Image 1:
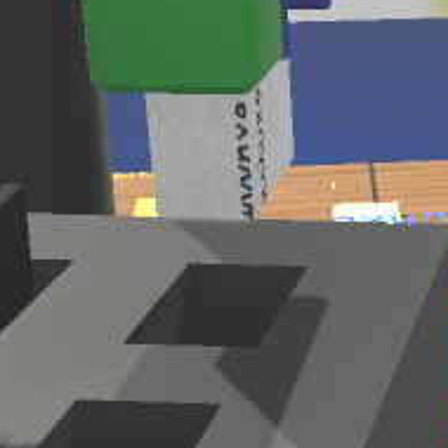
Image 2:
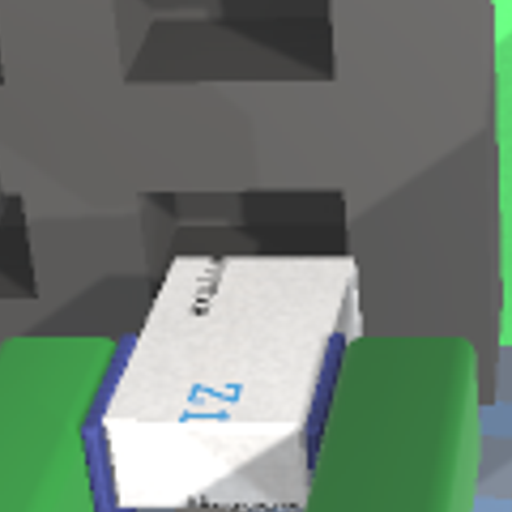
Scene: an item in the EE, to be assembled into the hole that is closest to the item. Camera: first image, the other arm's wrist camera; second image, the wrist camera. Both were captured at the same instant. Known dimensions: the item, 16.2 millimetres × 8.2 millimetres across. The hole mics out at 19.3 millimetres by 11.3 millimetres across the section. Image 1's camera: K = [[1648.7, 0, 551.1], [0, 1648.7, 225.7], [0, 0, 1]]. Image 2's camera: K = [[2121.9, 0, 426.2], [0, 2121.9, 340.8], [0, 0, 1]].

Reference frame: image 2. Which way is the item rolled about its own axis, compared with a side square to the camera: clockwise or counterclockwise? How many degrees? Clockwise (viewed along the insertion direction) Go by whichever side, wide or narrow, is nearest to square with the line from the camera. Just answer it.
Counterclockwise, 23°
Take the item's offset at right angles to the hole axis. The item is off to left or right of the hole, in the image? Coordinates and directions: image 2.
Right
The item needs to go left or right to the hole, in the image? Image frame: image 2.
Left
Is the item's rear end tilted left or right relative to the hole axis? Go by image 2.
Left
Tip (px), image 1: (229, 191)
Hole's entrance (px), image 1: (221, 302)
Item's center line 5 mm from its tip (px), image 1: (225, 137)
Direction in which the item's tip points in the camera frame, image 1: [0.00, 0.93, 0.36]
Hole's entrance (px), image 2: (245, 245)
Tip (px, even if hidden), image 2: (269, 295)
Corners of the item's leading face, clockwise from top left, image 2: (183, 261), (349, 261), (355, 330), (192, 329)
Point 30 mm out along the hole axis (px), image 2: (192, 416)
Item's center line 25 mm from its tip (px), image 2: (215, 448)
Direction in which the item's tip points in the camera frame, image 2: [0.11, -0.51, 0.85]
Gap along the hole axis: 9.1 mm
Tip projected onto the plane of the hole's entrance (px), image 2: (282, 248)
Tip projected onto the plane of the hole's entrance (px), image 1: (235, 288)
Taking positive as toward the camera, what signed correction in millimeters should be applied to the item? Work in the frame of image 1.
+3.3 mm
